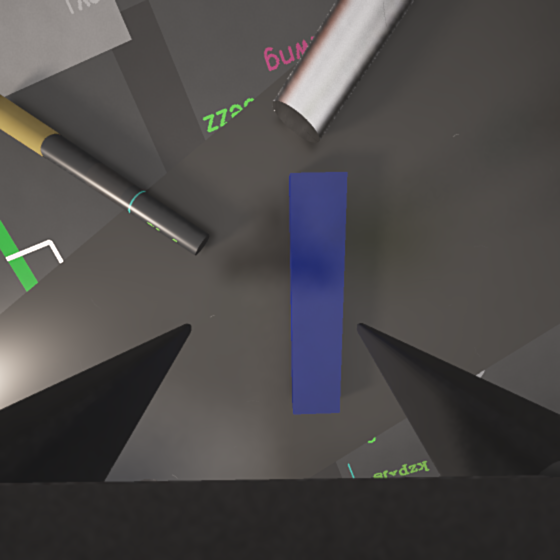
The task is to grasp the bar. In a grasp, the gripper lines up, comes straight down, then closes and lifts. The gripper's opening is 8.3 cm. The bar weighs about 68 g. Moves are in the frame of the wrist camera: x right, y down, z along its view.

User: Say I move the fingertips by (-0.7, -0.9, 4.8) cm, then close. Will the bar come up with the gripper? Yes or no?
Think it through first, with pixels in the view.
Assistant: Open fingertips: (203, 301) and (325, 301)
Their height above the table: 0.5 cm
Way in: a finger hits the bar at (332, 307).
Answer: No

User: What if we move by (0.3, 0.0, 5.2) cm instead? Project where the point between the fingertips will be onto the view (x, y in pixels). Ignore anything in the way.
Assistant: (279, 314)
